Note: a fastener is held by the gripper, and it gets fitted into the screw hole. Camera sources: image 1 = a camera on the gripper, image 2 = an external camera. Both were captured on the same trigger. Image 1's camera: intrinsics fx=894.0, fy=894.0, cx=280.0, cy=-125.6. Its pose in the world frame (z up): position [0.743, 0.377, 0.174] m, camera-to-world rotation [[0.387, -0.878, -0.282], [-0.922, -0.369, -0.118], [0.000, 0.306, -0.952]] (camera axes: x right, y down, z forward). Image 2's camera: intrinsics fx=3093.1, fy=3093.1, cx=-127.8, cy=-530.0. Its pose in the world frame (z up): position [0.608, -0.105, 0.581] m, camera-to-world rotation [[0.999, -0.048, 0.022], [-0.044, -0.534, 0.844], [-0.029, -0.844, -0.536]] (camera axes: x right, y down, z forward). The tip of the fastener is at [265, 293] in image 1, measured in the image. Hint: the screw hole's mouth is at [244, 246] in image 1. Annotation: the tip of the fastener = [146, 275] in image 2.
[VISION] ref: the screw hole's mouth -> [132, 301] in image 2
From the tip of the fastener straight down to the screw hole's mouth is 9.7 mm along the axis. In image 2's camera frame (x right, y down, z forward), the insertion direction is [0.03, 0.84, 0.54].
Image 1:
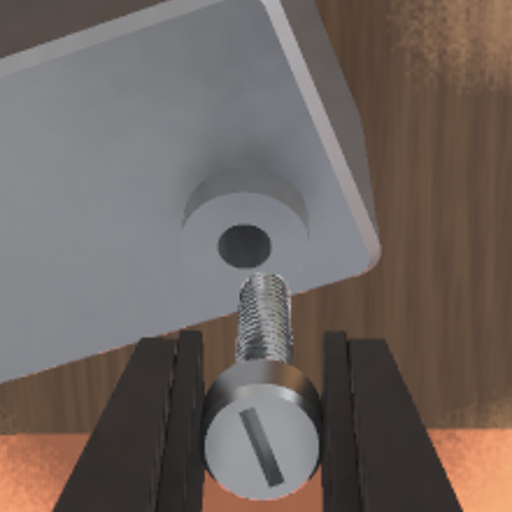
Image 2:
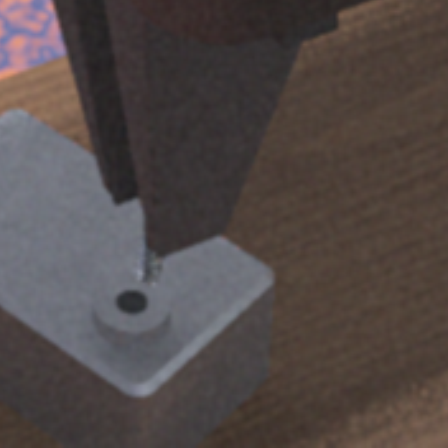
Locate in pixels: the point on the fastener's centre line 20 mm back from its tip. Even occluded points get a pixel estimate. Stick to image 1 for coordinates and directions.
[262, 416]

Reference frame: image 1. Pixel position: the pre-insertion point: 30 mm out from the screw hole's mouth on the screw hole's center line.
[232, 468]

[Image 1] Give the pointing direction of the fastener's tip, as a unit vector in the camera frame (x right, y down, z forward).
[-0.01, -0.11, 0.99]

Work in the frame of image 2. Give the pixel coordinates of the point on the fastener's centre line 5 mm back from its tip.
[151, 257]

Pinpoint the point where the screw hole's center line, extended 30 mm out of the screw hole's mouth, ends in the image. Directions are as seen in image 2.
[134, 200]

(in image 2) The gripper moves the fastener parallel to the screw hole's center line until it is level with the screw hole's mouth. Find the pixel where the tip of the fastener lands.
[145, 308]

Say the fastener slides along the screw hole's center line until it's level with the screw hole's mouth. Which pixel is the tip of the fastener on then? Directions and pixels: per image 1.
[266, 235]

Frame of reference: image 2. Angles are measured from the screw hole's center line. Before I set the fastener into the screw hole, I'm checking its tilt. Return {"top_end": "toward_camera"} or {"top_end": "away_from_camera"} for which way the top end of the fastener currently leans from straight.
{"top_end": "away_from_camera"}

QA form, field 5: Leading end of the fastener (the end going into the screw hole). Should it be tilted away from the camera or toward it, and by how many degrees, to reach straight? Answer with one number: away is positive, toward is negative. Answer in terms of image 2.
6°

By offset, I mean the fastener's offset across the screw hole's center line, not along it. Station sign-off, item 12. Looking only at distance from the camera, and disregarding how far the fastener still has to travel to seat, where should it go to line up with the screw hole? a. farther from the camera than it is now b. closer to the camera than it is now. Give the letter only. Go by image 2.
a

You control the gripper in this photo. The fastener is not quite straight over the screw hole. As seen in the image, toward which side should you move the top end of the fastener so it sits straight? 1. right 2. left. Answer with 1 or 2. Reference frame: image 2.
2
